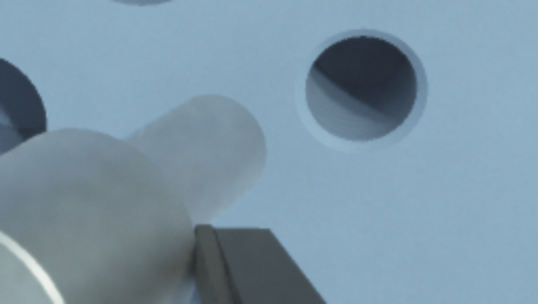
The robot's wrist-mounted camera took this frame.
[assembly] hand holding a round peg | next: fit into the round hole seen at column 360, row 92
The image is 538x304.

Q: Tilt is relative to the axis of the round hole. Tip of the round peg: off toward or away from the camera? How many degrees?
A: Toward, 2°

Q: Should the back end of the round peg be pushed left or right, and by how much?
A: Right, 18°

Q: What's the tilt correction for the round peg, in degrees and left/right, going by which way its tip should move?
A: 18° left

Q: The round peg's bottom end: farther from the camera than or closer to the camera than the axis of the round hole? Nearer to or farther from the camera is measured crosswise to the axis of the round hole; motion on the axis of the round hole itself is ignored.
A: farther

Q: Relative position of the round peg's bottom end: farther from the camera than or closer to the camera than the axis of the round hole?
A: farther
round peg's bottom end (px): (215, 147)
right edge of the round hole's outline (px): (416, 100)
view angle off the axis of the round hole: 17°
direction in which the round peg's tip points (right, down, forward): [0.51, -0.38, 0.78]
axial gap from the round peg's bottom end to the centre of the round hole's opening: 8.6 mm
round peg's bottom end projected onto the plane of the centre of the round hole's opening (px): (222, 124)
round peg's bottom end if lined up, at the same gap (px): (360, 115)
